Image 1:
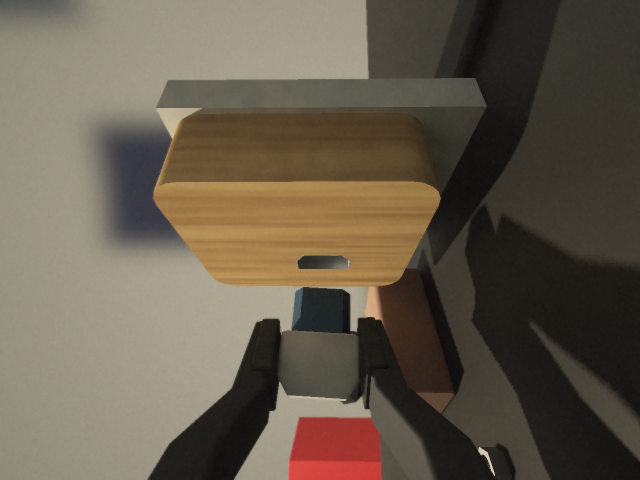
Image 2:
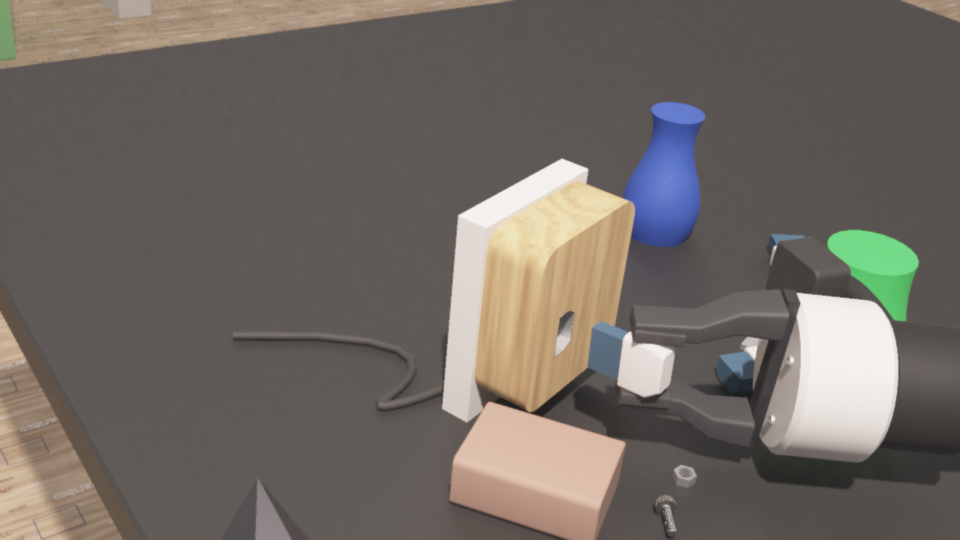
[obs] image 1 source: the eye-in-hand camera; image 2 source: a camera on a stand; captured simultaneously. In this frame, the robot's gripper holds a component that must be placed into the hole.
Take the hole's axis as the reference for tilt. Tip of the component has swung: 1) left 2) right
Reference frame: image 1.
2
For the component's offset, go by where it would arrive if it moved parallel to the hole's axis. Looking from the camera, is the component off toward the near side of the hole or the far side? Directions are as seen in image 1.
Near side
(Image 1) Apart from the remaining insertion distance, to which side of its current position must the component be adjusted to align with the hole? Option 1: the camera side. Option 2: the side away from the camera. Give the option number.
2
